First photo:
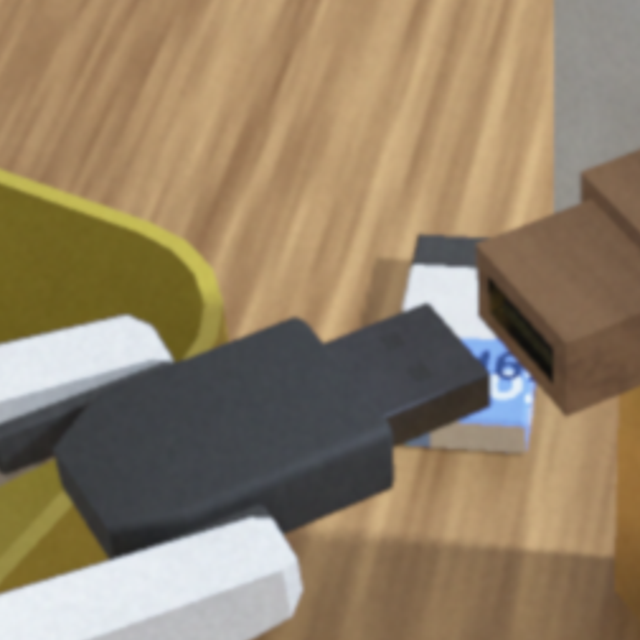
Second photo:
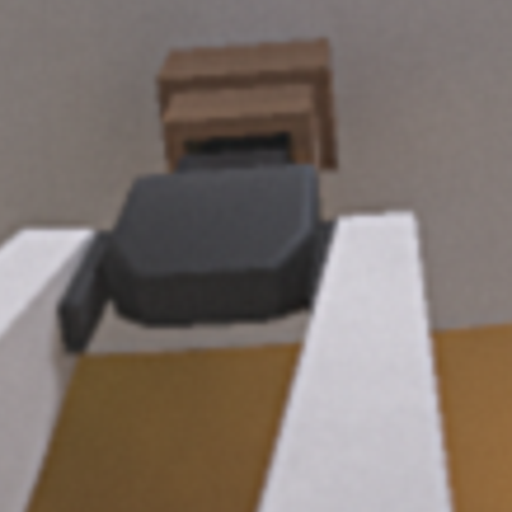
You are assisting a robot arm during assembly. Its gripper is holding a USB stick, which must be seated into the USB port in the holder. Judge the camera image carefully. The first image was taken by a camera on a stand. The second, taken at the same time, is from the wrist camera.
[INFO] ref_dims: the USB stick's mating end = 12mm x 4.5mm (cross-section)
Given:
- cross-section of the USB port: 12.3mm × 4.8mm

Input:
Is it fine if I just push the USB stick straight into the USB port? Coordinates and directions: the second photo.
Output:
Yes. It's lined up and straight, so push it straight in.
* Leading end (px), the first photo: (460, 353)
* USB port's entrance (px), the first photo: (520, 329)
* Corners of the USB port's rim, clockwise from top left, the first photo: (487, 274), (553, 347), (554, 386), (488, 312)
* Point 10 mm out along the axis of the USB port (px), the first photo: (428, 366)
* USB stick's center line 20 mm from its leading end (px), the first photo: (270, 430)
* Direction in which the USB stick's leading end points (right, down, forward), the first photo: [0.86, -0.38, 0.34]
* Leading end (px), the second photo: (235, 171)
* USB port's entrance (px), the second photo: (239, 155)
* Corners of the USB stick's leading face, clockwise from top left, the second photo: (178, 155), (288, 148), (292, 187), (183, 194)
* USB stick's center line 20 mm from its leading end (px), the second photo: (222, 230)
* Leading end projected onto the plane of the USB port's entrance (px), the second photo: (239, 154)
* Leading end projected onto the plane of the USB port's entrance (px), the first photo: (520, 329)
